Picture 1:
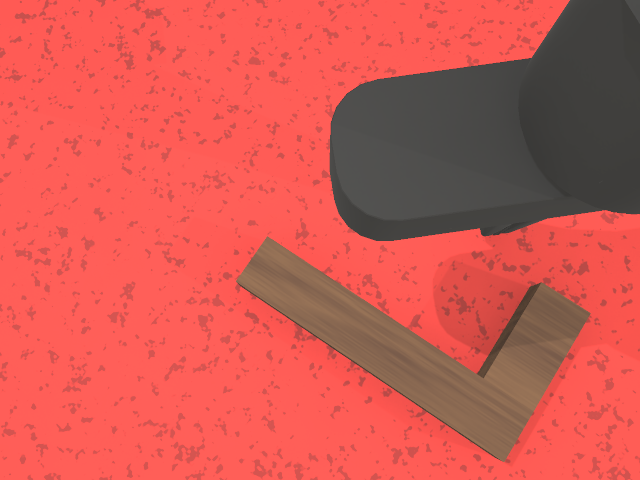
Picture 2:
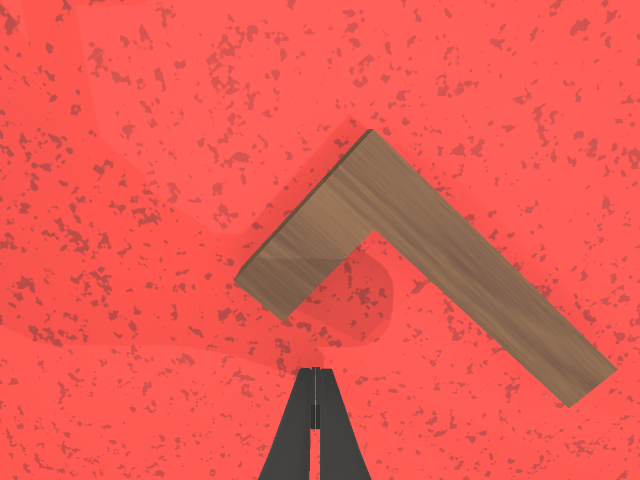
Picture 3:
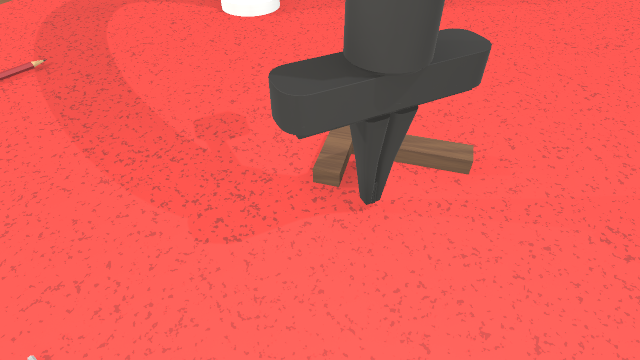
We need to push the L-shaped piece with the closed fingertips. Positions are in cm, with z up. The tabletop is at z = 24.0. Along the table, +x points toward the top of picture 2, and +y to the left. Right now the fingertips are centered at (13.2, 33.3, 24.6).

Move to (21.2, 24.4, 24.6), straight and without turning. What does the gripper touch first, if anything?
The L-shaped piece

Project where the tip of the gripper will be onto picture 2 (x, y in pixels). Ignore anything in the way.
(584, 165)

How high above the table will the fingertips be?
0.6 cm

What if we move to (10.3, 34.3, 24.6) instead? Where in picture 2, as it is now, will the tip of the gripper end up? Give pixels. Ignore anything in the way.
(290, 441)
